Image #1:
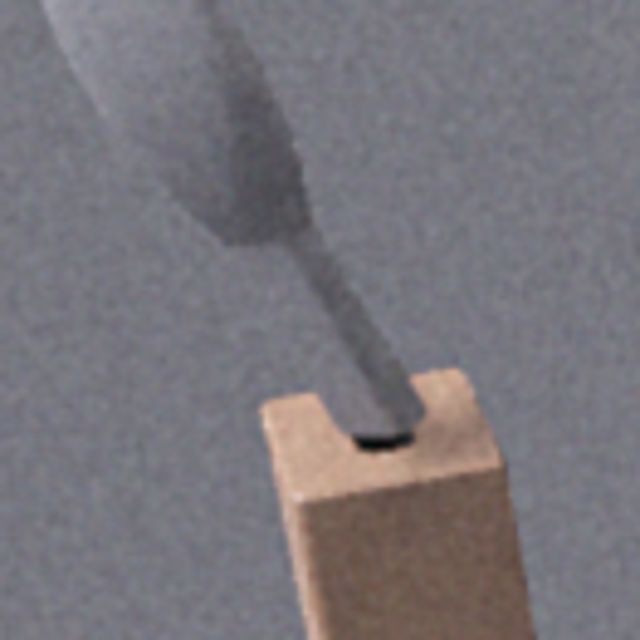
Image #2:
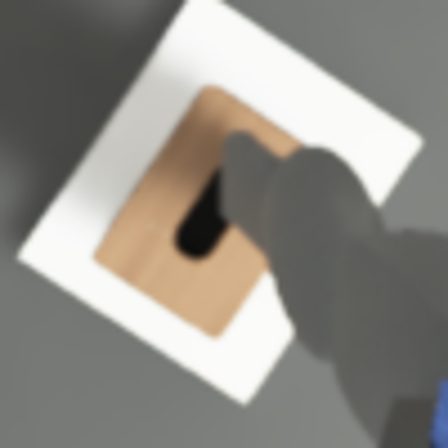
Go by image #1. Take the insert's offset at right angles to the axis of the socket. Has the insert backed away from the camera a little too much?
No

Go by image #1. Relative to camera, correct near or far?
Far

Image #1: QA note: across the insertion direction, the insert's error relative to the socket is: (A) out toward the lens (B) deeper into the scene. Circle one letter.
A

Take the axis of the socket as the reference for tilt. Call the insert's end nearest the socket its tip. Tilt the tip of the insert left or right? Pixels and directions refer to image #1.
Left

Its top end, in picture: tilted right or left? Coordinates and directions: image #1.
left

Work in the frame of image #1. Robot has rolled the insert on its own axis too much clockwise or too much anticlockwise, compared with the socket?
anticlockwise

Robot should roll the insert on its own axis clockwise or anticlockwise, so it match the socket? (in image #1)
clockwise
